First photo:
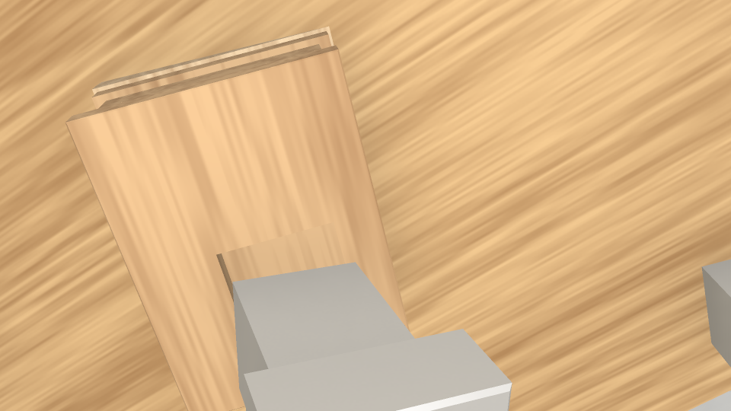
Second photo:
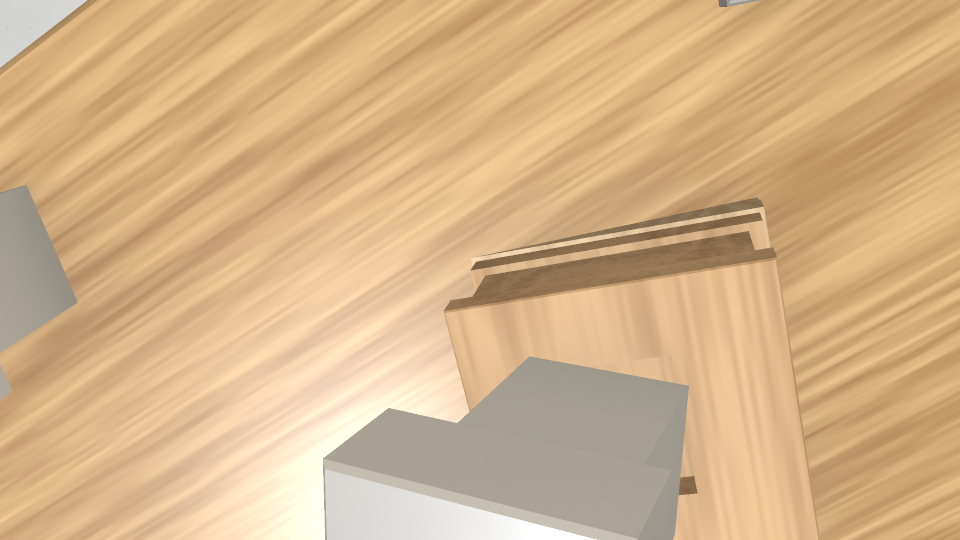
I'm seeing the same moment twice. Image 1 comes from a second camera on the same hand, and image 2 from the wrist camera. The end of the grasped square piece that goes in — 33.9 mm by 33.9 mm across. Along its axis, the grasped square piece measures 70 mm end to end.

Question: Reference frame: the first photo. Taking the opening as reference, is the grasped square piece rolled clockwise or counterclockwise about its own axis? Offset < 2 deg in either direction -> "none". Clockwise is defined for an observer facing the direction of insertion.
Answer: clockwise
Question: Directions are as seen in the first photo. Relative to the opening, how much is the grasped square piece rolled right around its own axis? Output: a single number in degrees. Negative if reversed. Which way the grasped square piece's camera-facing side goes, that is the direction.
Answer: 14
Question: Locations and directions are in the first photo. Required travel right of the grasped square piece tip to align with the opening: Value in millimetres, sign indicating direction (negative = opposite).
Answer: -0.5
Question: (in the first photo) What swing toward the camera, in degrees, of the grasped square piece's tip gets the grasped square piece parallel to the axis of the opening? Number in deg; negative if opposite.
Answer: -3
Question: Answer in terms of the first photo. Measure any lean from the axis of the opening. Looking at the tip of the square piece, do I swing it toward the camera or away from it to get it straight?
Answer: Away
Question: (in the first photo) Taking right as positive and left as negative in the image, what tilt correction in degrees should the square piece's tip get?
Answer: 13°
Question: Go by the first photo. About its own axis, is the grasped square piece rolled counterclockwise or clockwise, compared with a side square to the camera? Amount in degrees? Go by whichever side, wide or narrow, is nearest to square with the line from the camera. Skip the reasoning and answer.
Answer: clockwise, 22 deg
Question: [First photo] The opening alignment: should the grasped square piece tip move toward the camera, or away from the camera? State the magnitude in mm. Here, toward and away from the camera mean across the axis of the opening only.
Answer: toward, 4.4 mm
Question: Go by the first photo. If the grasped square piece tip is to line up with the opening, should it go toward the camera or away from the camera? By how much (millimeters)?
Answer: toward, 4.4 mm
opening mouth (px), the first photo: (291, 289)
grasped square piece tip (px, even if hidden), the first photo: (296, 324)
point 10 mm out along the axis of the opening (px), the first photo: (293, 306)
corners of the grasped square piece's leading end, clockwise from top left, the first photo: (234, 282), (352, 263), (350, 361), (241, 384)
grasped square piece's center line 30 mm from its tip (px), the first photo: (330, 389)
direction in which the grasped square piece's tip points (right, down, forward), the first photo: [-0.36, -0.37, 0.86]
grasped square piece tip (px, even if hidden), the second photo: (602, 443)
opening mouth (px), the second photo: (608, 435)
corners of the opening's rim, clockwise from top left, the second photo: (518, 376), (671, 355), (697, 493), (550, 508)
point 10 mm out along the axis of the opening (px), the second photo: (605, 457)
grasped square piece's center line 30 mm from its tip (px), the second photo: (554, 512)
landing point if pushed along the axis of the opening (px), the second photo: (606, 417)
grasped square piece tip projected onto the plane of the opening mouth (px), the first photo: (294, 302)
